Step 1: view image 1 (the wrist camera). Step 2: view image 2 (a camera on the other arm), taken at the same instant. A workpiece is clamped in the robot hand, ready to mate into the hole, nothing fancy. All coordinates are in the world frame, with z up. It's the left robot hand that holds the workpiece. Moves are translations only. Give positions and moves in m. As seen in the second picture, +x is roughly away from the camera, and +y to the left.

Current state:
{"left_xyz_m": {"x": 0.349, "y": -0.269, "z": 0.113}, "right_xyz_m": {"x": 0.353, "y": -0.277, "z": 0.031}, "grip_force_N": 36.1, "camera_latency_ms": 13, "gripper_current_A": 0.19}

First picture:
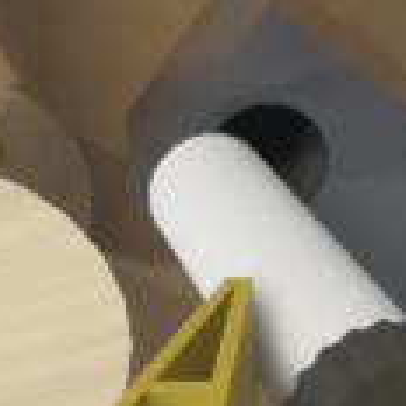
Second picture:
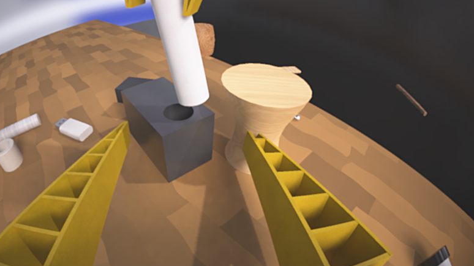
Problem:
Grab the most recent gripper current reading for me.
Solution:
0.19 A
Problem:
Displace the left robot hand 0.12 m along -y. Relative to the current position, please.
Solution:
{"x": 0.000, "y": -0.120, "z": 0.000}
